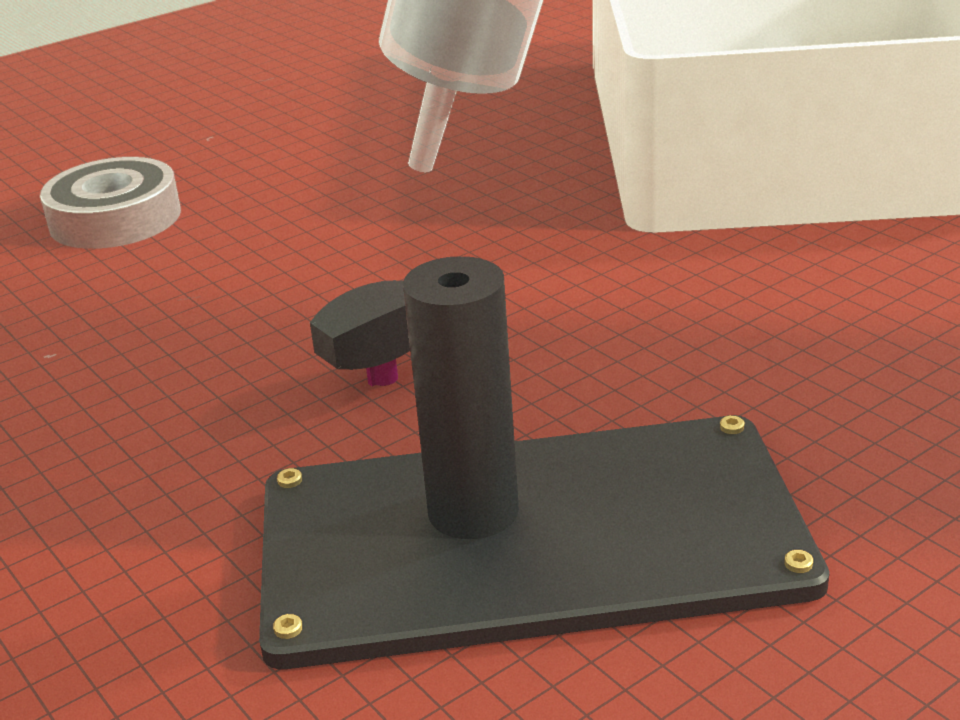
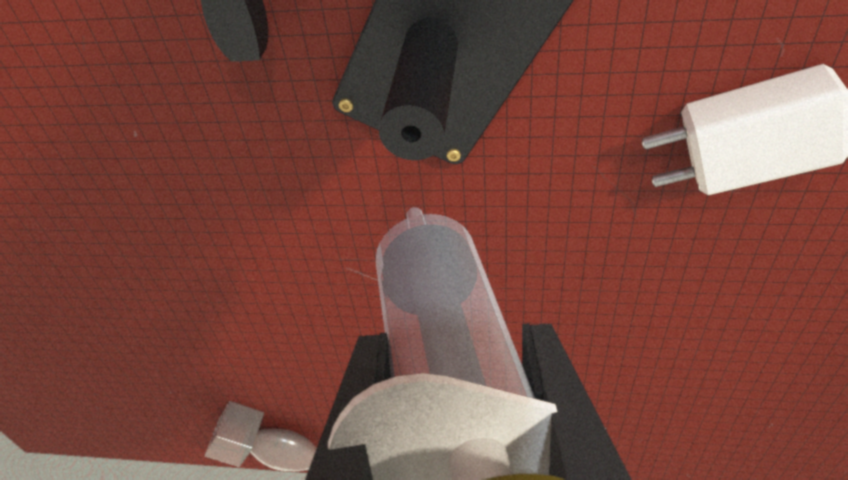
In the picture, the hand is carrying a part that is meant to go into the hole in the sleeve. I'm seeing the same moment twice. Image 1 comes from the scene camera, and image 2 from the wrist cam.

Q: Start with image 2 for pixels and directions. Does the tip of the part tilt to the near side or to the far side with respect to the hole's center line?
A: far side
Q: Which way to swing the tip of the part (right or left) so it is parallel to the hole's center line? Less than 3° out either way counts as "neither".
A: right
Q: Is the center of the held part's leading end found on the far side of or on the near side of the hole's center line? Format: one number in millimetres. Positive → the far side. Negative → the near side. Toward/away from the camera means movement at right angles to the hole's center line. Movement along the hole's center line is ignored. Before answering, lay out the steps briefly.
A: Image 2: tip at (414, 214), hole at (411, 134)
Image 1: tip at (420, 165), hole at (453, 279)
Let g be the gap along the axis, d the offset away from image 2's camera, and s the offset to the right in image 2
s ≈ 5.2 mm
In image 2 it looks 20.0 mm out along the axis: 0.59 g + 0.81 d - 0.02 s = 20.0
In image 1 it looks 19.7 mm out along the axis: 0.88 g - 0.15 d - 0.45 s = 19.7
Solving: g = 26.0 mm, d = 5.9 mm
=> 5.9
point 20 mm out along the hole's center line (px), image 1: (445, 180)
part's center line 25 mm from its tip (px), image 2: (428, 268)
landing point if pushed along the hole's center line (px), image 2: (425, 154)
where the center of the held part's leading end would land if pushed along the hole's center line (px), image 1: (433, 299)
